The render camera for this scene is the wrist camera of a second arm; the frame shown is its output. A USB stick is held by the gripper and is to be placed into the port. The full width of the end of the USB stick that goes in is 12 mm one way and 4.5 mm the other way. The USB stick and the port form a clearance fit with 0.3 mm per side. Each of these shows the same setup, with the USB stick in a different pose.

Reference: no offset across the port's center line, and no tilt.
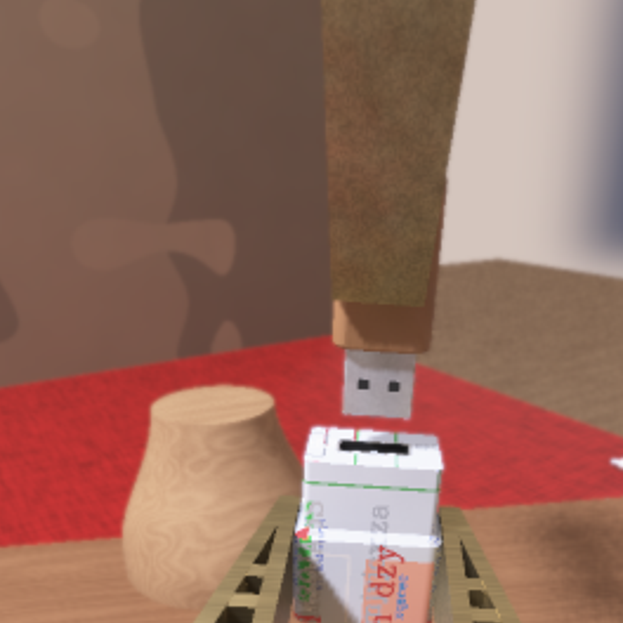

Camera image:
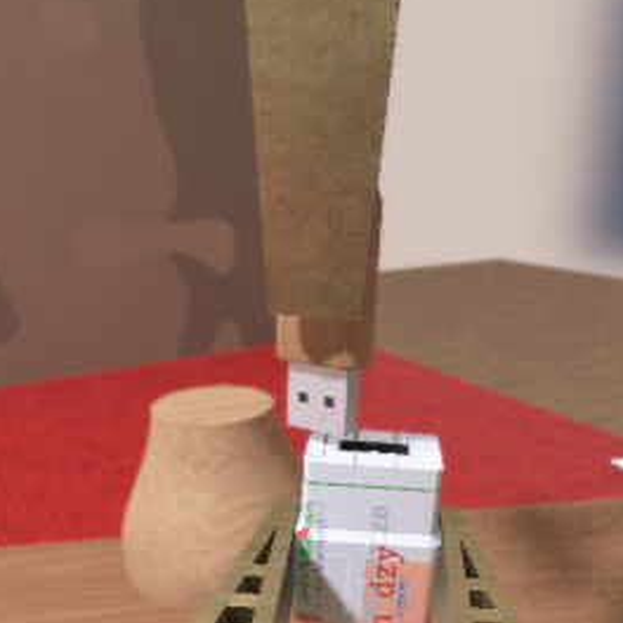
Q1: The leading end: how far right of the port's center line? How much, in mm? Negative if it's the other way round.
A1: -10

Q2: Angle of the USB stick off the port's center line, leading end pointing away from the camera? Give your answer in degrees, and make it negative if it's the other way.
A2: -6
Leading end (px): (321, 428)
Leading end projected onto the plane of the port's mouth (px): (321, 444)
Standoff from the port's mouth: 3 mm

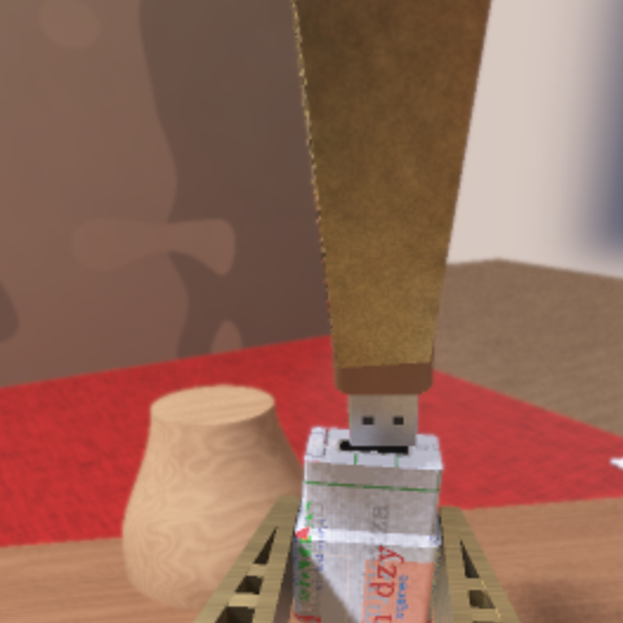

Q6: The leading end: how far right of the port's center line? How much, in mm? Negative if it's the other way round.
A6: 2

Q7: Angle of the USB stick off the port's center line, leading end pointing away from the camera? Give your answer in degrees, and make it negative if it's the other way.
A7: 14
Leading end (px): (383, 439)
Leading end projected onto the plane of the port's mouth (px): (382, 447)
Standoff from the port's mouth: 2 mm
